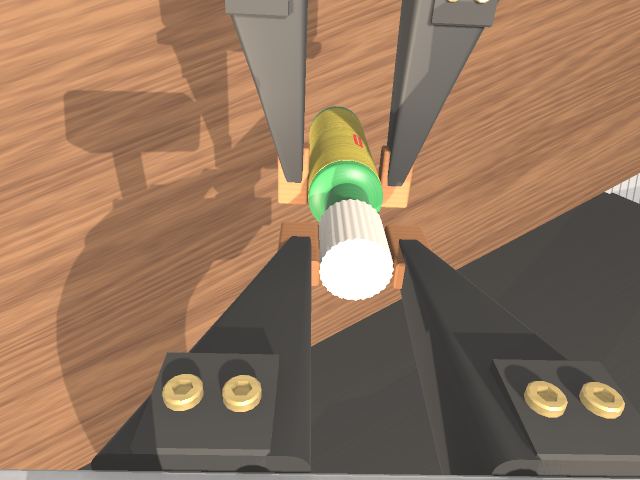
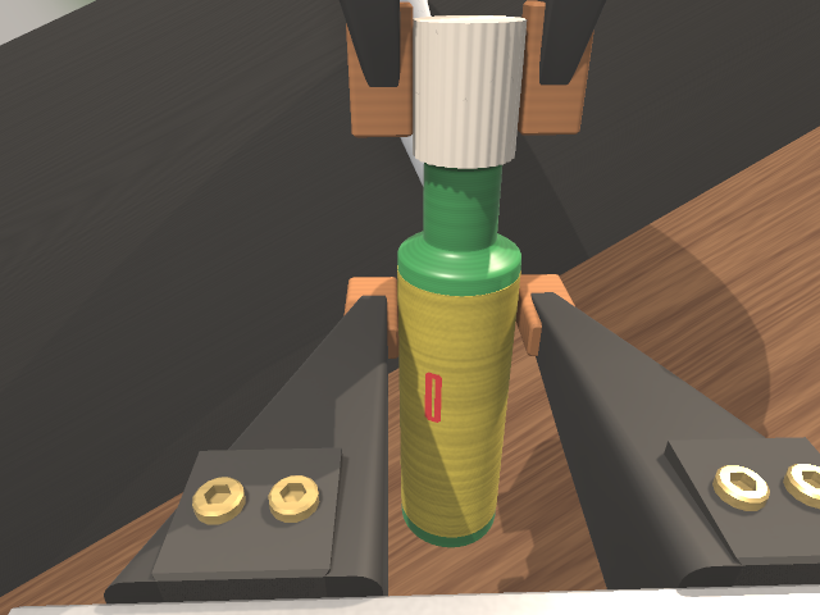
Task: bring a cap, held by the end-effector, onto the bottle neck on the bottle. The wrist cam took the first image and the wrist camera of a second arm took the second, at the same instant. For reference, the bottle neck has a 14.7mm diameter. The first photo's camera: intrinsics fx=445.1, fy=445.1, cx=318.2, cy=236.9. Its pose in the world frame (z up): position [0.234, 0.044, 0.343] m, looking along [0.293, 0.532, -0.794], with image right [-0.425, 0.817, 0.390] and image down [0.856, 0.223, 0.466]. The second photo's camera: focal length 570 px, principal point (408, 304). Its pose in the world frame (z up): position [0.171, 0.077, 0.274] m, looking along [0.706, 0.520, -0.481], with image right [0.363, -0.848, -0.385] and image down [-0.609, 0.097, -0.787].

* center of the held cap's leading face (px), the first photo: (350, 228)
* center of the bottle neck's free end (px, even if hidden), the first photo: (349, 226)
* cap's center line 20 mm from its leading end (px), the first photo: (355, 265)
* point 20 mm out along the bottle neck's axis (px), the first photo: (355, 262)
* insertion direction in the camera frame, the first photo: [-0.01, -0.50, 0.87]
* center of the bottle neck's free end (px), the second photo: (463, 160)
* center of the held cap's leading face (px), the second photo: (463, 153)
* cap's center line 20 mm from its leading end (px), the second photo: (468, 34)
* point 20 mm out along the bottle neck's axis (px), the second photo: (468, 42)
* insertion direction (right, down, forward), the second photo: [0.01, 0.86, 0.50]
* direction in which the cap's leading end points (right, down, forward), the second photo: [0.01, 0.86, 0.50]
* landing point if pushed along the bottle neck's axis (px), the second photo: (463, 160)
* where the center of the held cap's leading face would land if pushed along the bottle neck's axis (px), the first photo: (349, 226)

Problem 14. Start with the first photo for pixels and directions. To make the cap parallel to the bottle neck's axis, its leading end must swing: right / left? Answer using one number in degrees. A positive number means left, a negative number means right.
0
